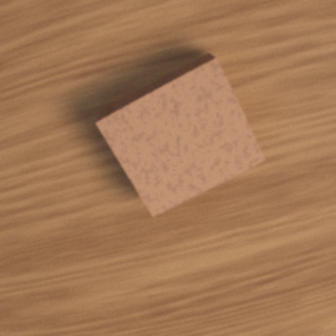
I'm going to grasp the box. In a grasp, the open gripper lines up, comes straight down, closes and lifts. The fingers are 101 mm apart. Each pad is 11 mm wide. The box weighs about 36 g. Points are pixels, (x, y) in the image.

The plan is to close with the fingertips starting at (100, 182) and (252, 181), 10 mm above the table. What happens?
It slips out as the fingers close.
